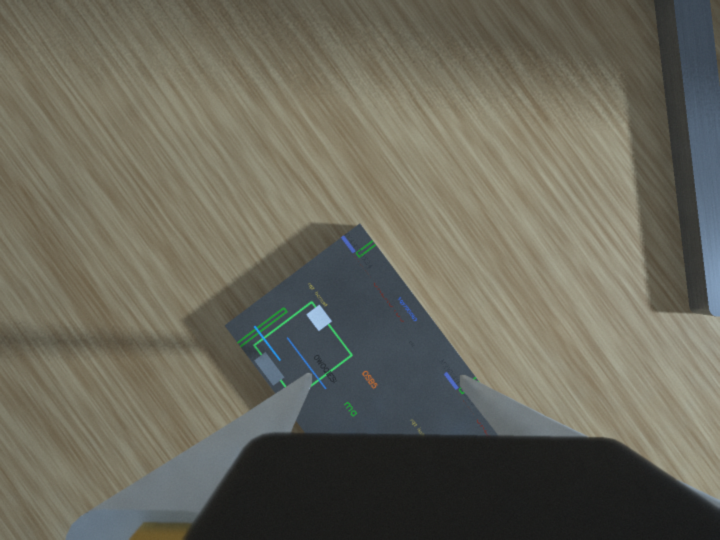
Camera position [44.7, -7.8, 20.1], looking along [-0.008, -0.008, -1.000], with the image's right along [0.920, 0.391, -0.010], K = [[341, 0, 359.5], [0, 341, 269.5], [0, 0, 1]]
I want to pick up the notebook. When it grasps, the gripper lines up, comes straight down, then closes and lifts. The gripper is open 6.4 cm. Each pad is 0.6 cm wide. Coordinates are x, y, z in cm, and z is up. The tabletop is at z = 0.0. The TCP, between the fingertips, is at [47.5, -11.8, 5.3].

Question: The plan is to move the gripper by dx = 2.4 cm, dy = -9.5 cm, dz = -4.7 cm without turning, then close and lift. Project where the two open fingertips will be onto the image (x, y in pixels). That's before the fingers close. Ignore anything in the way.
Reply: [298, 521] and [410, 523]

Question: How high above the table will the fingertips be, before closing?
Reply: 0.7 cm

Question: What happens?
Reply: It slips out as the fingers close.
